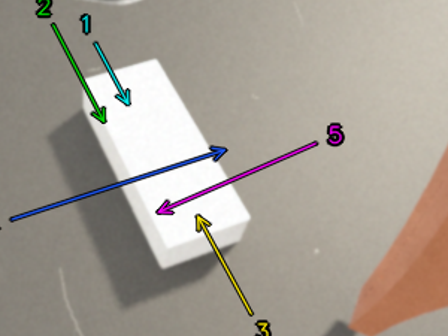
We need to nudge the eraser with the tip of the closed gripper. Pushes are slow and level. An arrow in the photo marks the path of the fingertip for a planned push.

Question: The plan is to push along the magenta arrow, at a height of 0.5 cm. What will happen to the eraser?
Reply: It slides, and turns clockwise by about 40° (seen from above).
